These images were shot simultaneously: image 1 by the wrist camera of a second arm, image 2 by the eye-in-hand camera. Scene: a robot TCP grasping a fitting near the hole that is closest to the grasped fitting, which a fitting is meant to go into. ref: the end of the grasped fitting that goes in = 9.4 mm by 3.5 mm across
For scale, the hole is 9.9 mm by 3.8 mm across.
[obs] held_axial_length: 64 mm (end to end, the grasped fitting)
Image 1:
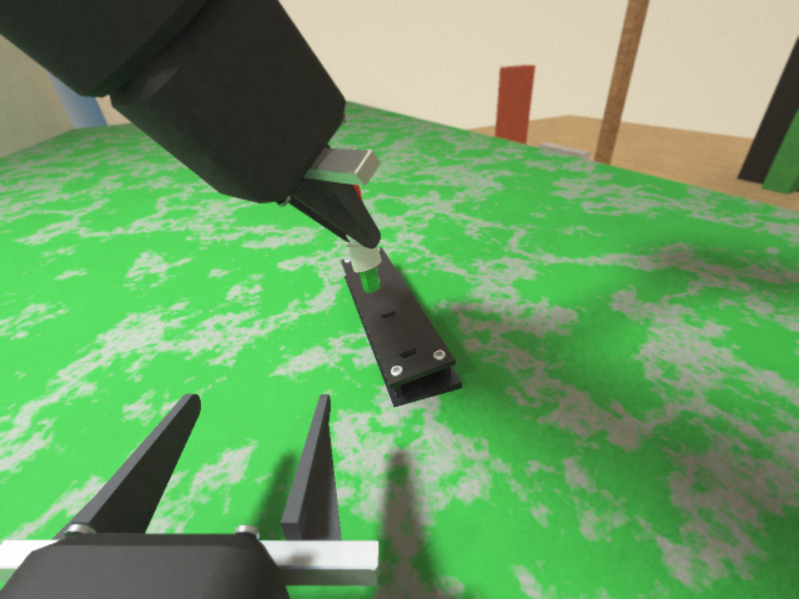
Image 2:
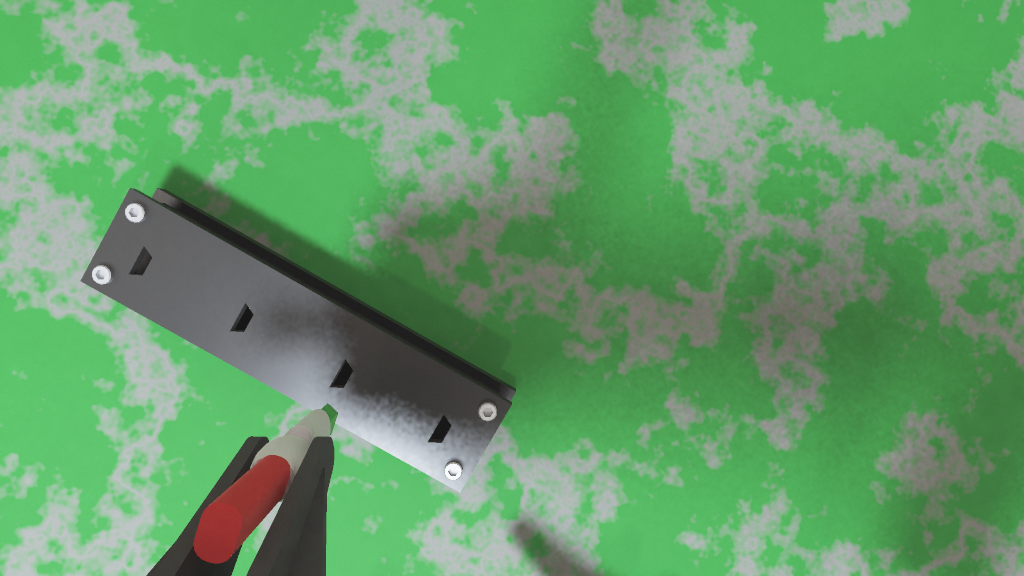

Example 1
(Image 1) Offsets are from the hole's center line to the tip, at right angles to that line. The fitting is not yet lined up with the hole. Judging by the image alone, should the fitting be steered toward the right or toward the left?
Toward the right

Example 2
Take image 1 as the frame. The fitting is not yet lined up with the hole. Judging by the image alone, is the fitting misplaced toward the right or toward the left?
Toward the left

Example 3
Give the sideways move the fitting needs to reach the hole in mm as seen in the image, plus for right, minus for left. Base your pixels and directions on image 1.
+4.3 mm

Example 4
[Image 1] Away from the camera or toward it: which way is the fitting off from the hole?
toward

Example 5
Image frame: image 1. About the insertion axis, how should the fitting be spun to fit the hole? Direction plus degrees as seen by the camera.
CW 12°
